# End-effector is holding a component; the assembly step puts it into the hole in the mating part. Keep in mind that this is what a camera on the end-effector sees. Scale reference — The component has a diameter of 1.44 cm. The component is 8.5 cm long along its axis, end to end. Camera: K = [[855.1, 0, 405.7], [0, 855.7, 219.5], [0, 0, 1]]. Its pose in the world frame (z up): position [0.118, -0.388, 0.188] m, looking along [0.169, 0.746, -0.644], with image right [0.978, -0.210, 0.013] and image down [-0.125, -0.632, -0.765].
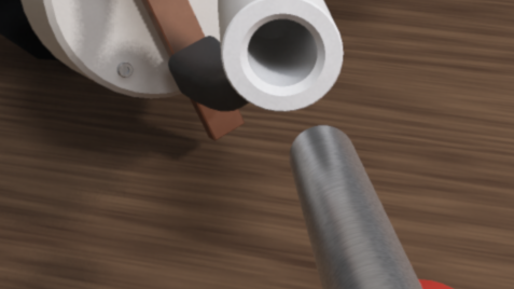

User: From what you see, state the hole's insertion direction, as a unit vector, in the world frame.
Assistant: [0.00, 0.98, -0.19]
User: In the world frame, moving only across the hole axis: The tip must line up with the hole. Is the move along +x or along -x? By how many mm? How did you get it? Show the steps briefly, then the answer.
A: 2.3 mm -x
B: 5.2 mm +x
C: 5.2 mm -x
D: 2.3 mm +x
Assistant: Move right ≈ -2.1 mm, along [0.98, 0.03, 0.17]
Move farther from the camera ≈ -17.4 mm, along [0.18, -0.18, -0.97]
x: -2.1 × 0.98 + -17.4 × 0.18 = -5.2 mm
So: C
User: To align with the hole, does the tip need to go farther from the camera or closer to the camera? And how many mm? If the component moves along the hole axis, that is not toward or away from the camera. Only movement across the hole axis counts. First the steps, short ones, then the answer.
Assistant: Tip at (322,157), hole at (283,55)
Gap along the axis ≈ 20.6 mm
Pushed straight in, it lands at (311,121)
Its miss has a component of 70.8 px farther from the camera
Scale that way ≈ 4.06 px/mm
Offset = 70.8 / 4.06 = 17.4 mm
So: 17.4 mm closer
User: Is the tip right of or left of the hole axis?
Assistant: right
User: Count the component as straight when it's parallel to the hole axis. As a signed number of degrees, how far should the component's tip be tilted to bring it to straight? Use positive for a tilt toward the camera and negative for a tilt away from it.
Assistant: +5°
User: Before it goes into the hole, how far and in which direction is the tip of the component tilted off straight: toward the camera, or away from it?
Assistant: 5° away from the camera
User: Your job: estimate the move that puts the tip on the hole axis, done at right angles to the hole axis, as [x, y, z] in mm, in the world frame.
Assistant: [-5.1, 3.1, 16.5]
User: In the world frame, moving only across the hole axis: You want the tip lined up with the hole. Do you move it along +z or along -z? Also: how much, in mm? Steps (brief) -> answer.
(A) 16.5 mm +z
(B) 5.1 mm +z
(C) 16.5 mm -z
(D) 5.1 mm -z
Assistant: Move right ≈ -2.1 mm, along [0.98, 0.03, 0.17]
Move farther from the camera ≈ -17.4 mm, along [0.18, -0.18, -0.97]
z: -2.1 × 0.17 + -17.4 × -0.97 = 16.5 mm
So: A
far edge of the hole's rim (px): (292,87)
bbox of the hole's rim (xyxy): [247, 20, 318, 89]
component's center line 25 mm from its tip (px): (338,199)
